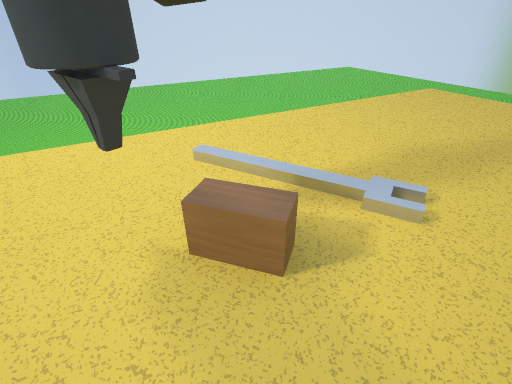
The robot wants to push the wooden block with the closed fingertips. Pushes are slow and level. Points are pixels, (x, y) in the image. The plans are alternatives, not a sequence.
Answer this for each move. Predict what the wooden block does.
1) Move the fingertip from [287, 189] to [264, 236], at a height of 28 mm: It slides, and turns clockwise by about 45° (seen from above).
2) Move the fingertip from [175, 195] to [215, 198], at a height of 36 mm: It slides, and turns clockwise by about 15° (seen from above).
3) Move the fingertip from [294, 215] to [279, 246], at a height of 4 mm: It slides, and turns clockwise by about 30° (seen from above).
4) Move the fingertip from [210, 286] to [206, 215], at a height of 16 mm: It slides, and turns clockwise by about 45° (seen from above).
